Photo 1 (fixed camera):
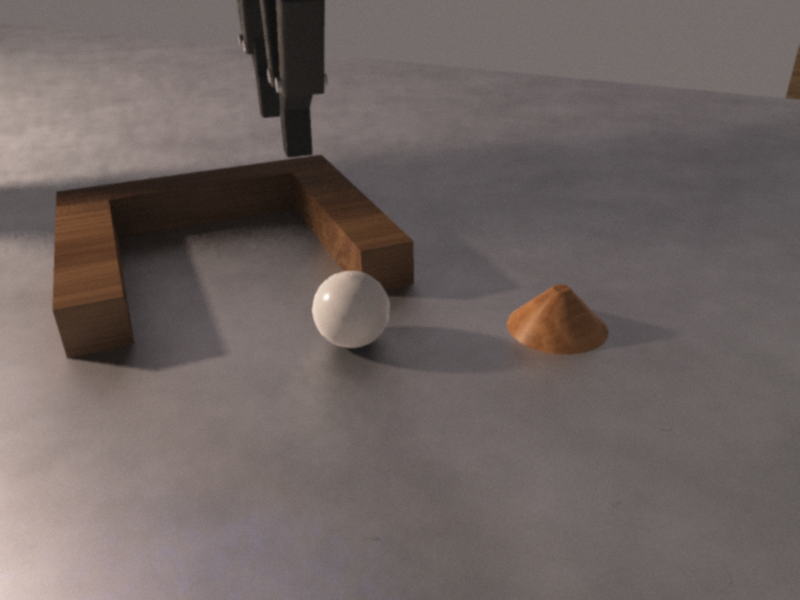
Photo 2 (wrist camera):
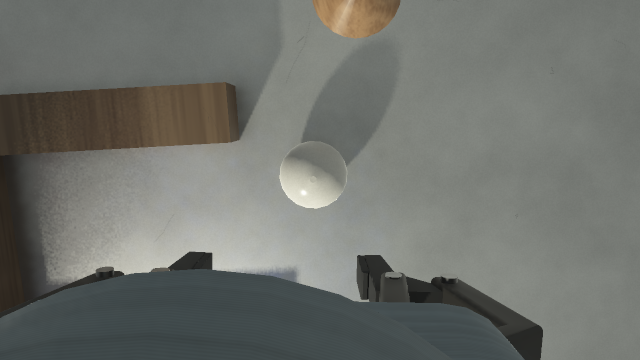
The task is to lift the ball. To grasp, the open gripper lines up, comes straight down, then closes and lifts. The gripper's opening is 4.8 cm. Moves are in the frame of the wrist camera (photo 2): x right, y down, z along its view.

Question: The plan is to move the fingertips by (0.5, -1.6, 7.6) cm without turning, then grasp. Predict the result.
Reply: A finger catches its edge, and pushes it aside.

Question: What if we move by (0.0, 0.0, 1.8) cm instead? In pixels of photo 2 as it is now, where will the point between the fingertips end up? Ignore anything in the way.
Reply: (288, 257)

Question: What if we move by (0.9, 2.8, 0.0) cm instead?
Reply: (311, 351)

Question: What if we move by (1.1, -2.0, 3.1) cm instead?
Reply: (318, 201)

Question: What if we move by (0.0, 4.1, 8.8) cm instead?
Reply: (298, 311)
